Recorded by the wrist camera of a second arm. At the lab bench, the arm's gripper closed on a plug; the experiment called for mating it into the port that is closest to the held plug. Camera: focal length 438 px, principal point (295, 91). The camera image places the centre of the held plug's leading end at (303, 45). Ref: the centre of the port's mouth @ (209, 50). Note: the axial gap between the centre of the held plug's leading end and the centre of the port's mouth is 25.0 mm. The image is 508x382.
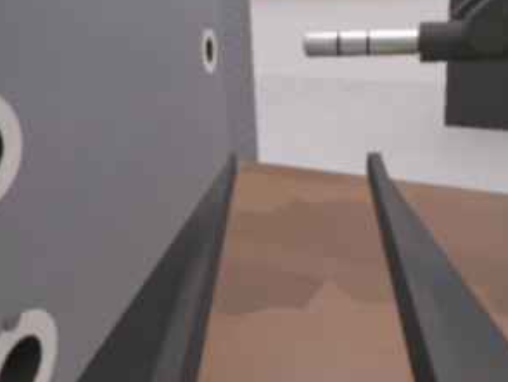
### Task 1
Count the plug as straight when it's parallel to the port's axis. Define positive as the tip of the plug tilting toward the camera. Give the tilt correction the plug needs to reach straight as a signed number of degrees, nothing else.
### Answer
5

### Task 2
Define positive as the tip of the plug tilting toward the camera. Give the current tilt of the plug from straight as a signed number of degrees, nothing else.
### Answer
-5

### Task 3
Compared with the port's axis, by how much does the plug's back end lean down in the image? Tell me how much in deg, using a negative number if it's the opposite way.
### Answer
0

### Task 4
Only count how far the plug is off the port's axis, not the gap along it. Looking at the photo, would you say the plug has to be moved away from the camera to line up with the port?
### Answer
No

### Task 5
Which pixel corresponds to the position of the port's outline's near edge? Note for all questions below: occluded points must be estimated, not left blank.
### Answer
(205, 50)

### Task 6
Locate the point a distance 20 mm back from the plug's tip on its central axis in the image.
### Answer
(380, 43)

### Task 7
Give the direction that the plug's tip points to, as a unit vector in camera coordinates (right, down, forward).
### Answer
[-0.98, 0.01, 0.19]

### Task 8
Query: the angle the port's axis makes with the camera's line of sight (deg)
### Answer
73

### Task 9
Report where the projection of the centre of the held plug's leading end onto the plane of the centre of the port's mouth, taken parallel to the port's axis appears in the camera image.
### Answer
(213, 47)

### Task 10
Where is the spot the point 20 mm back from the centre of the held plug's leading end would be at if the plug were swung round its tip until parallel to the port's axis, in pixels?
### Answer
(379, 44)
